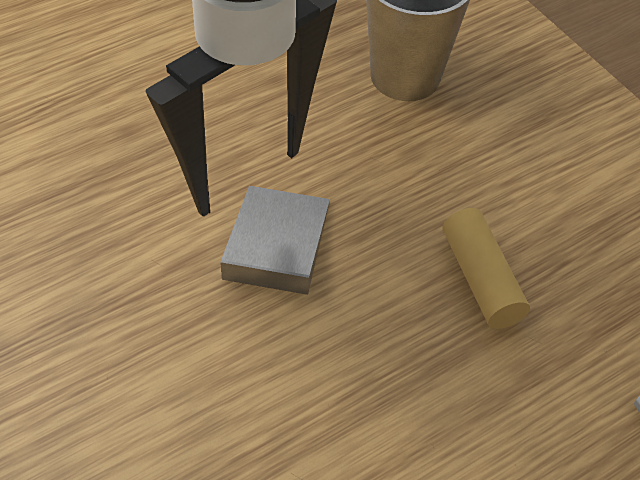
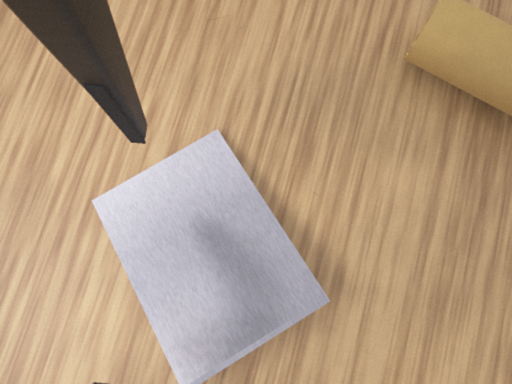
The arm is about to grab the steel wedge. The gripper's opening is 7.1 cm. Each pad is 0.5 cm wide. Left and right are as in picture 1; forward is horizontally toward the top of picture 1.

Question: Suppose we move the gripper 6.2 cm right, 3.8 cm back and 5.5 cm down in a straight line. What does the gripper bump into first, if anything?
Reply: The steel wedge
